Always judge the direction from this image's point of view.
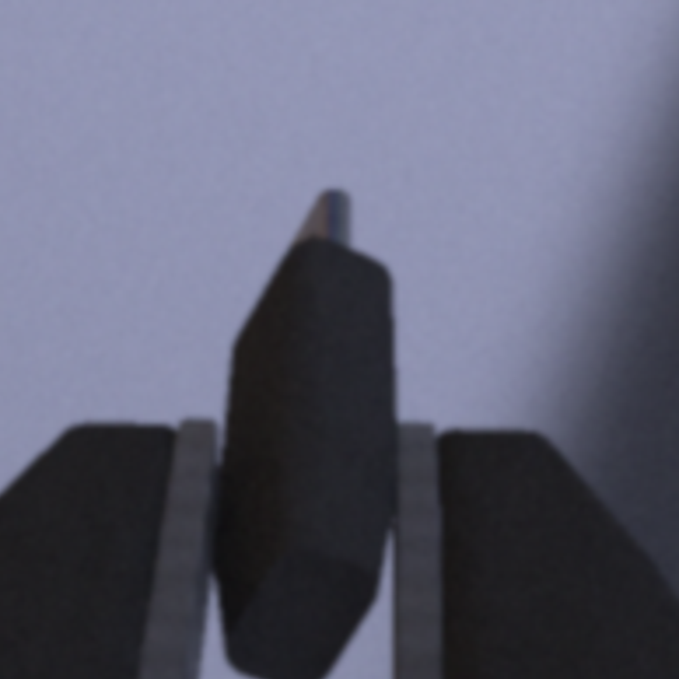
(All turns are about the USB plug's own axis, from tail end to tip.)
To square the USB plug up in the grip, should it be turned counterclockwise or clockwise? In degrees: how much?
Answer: Counterclockwise, 25.6 degrees
